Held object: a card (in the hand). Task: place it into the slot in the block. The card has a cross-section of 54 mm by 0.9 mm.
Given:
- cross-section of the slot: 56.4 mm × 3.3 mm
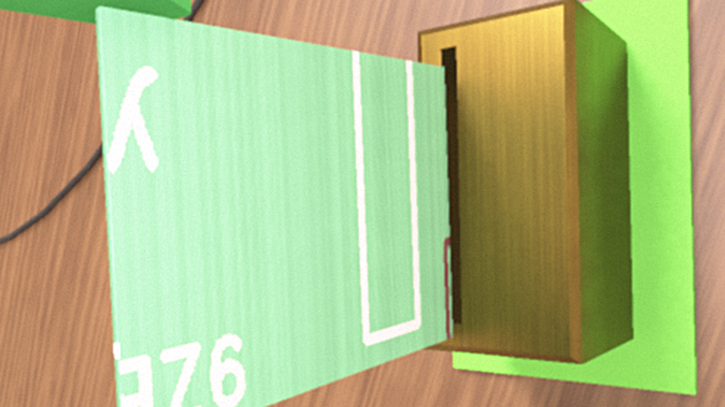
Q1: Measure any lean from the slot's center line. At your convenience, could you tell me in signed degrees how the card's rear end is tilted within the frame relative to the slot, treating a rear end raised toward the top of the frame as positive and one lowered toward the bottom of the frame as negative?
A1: -4.6°
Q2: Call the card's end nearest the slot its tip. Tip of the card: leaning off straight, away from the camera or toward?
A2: Toward
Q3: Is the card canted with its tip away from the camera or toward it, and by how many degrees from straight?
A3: Tip toward the camera, 3.2°
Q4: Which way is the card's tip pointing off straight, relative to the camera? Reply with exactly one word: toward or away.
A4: toward
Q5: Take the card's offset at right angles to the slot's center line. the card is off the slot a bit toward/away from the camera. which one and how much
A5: toward, 0.8 mm
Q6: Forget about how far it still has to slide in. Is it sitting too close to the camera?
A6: Yes
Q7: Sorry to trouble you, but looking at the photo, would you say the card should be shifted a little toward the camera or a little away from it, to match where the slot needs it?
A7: away
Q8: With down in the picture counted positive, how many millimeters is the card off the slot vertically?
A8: 3.8 mm
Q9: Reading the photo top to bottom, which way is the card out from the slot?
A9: Toward the bottom
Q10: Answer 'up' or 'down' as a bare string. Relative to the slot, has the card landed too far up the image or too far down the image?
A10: down
